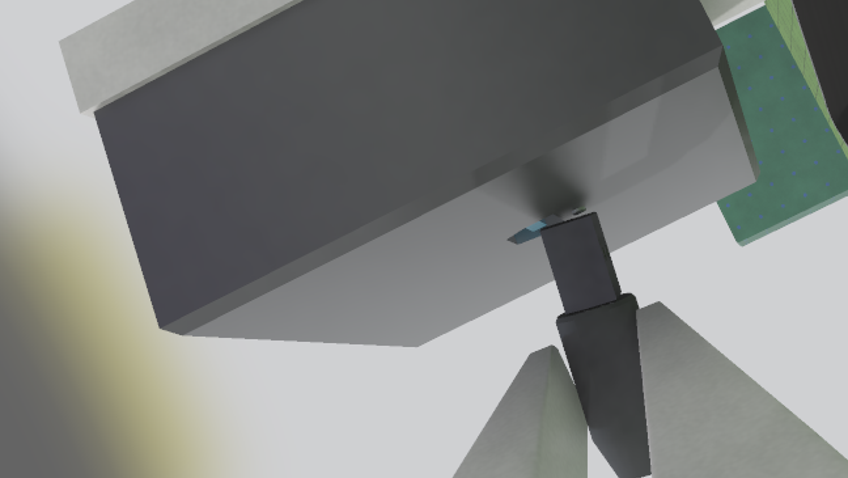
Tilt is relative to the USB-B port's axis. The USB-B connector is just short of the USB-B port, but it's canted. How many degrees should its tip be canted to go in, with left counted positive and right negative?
+6°
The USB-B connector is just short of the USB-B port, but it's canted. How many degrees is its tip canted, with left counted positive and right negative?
-6°
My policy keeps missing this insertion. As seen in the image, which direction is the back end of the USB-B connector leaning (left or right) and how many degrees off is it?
Left, 6 degrees
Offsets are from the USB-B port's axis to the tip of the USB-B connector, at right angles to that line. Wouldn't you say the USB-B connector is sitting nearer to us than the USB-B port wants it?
Yes
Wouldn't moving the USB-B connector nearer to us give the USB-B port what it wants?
No
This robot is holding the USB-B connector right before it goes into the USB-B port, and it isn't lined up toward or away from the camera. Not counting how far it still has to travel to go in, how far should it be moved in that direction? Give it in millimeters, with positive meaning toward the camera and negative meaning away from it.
-3 mm
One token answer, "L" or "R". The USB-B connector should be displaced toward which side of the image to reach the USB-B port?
L
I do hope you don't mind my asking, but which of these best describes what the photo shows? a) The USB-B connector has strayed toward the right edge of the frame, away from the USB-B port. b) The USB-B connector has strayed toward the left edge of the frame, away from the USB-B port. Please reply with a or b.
a
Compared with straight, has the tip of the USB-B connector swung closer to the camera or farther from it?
closer
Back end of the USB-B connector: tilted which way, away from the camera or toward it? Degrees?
Away from the camera, 14°
